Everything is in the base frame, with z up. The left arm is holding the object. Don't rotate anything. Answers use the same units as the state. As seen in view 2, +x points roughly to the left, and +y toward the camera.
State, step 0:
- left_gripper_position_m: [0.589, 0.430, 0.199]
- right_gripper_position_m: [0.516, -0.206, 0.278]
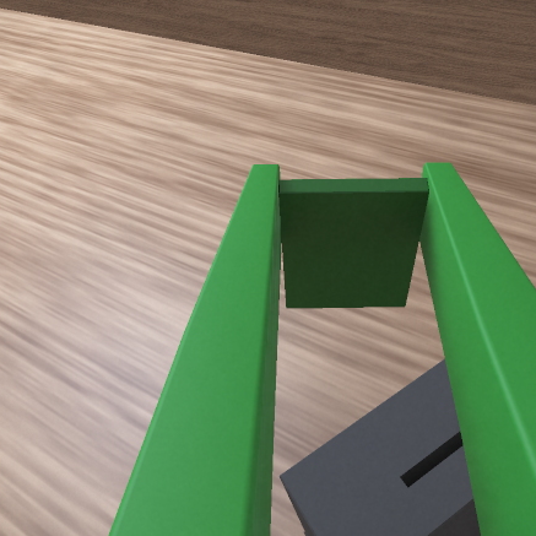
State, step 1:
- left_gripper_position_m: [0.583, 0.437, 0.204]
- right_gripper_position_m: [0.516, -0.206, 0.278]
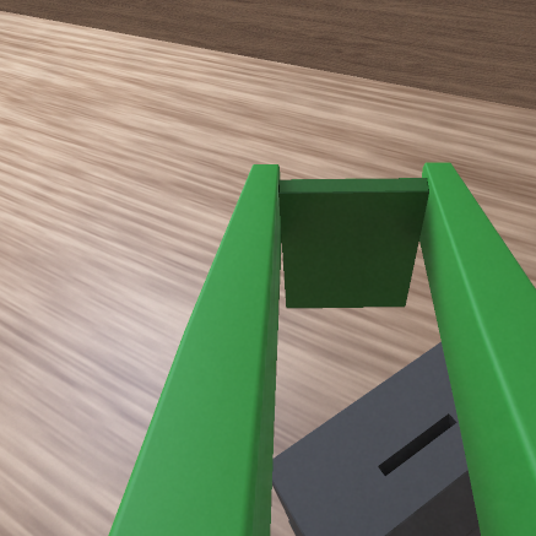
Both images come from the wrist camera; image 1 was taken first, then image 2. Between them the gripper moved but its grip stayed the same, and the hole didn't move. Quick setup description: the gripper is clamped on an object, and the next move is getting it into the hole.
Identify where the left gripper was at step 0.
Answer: [0.589, 0.430, 0.199]
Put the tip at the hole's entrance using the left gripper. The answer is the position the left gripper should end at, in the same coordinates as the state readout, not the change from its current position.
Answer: [0.571, 0.434, 0.124]
